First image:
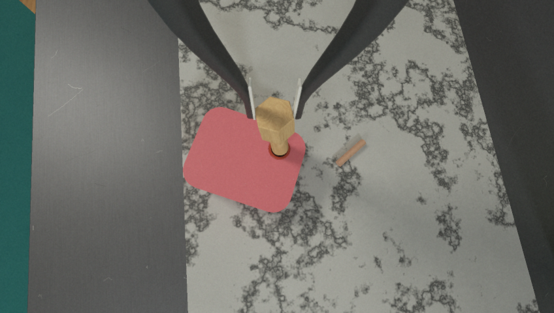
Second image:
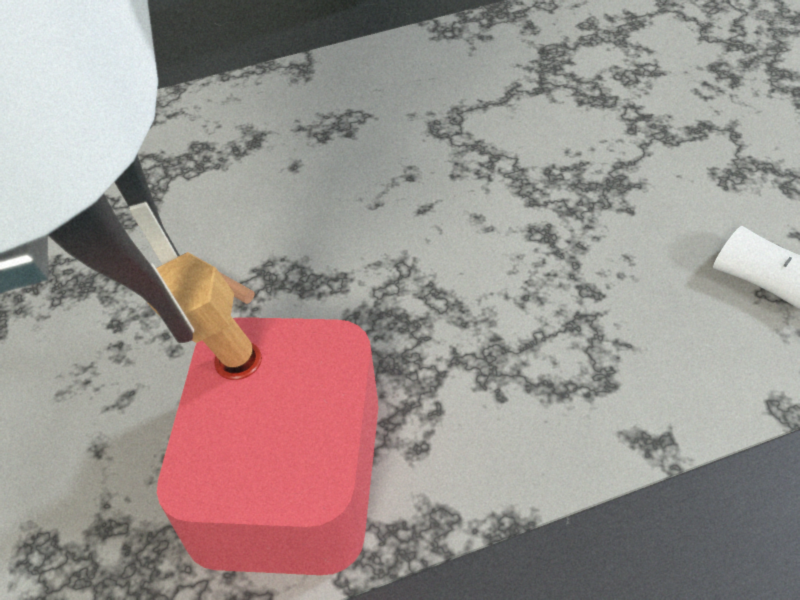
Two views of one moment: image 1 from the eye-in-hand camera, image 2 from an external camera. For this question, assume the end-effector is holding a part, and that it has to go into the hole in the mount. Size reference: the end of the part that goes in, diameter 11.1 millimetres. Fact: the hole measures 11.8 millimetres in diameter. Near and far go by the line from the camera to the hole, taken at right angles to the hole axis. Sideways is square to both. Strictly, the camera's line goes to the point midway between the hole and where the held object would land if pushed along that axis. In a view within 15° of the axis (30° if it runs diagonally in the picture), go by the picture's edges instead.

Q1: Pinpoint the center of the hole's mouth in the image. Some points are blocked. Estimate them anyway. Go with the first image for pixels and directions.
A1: (279,148)
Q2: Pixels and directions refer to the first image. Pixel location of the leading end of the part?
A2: (280,148)
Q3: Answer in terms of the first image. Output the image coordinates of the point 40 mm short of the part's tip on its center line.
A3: (275,120)
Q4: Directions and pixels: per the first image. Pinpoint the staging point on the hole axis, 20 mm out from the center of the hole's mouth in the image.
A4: (283,141)
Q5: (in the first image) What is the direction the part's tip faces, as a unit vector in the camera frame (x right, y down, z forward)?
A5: [0.09, 0.34, 0.94]
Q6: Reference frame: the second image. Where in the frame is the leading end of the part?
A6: (236,352)
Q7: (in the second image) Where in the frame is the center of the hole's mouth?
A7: (237,358)
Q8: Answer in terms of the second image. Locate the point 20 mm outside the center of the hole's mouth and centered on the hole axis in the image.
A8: (224,319)
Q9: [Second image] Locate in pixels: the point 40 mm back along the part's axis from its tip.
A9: (190,295)
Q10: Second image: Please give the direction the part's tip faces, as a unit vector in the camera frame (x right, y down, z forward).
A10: [0.16, 0.44, 0.88]
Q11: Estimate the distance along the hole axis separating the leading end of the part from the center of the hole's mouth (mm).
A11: 3 mm
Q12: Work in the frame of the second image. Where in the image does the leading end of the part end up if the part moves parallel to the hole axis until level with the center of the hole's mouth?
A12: (238,358)
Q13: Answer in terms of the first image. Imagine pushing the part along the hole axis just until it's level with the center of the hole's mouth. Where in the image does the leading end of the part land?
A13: (279,149)
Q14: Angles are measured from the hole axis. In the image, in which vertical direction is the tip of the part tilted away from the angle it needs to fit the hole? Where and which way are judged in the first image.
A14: Down
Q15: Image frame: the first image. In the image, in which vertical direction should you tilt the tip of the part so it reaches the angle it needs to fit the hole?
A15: Up
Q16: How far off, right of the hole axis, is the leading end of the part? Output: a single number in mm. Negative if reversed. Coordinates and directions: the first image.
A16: 0
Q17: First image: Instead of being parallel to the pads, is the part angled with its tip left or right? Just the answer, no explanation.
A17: Right
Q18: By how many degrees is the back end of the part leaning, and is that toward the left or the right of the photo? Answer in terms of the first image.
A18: 11°, toward the left.
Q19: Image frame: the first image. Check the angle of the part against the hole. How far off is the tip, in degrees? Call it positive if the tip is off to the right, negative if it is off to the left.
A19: +11°
